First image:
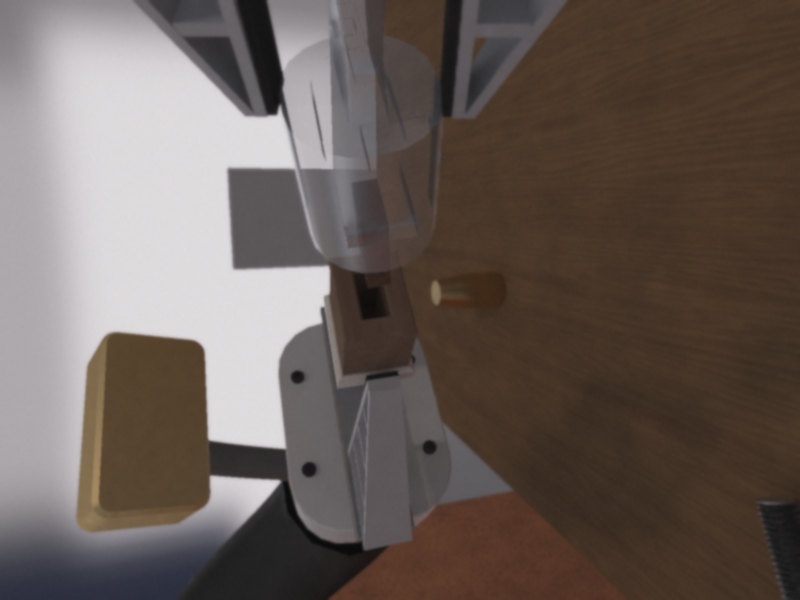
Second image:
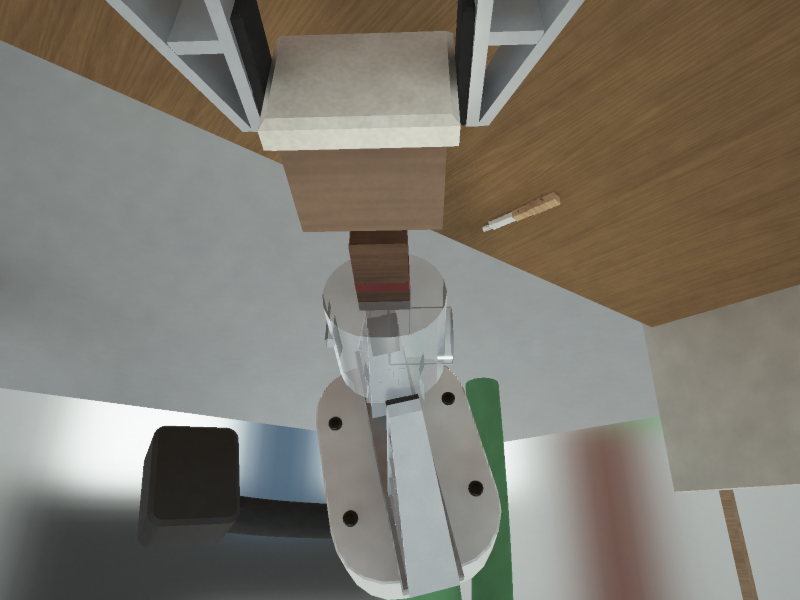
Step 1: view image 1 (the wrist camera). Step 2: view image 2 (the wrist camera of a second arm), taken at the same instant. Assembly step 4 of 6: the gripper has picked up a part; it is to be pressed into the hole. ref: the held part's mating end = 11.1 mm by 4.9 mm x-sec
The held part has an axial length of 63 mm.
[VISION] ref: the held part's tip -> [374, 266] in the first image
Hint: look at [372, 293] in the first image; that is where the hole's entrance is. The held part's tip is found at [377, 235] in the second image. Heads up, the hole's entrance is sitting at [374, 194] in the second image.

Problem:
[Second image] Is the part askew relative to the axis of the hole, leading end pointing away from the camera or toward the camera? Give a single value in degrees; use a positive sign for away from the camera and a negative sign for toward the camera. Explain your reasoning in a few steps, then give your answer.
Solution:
Leading end at [377, 235]
50 mm back along its center line: [392, 369]
If it were straight, that would be at [390, 351]
The difference has a component of 18.3 px toward the camera
At about 3.42 px/mm, that's 18.3 / 3.42 = 5.4 mm
Its rear end leans asin(5.4 / 50) = 6° that way, so its leading end points away from the camera
Answer: +6
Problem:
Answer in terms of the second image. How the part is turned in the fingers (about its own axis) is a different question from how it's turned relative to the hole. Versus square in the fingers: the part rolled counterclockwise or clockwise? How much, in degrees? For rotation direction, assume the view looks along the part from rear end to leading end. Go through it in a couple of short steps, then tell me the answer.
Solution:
Across its leading end, its midline runs from [350, 236] to [405, 234]
Square in the fingers, that would run from [350, 240] to [405, 230]
So it's rolled about 13° counterclockwise
Answer: Counterclockwise, 13 degrees
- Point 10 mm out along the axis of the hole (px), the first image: [374, 268]
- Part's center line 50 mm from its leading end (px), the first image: [357, 59]
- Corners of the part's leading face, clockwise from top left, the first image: [359, 248], [380, 244], [390, 284], [368, 288]
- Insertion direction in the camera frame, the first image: [-0.10, 0.52, 0.85]
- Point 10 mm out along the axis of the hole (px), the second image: [378, 230]
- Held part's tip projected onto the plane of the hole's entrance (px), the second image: [373, 194]
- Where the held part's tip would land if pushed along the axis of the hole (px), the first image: [371, 293]
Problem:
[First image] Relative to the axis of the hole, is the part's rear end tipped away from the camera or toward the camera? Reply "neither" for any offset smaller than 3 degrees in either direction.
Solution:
neither
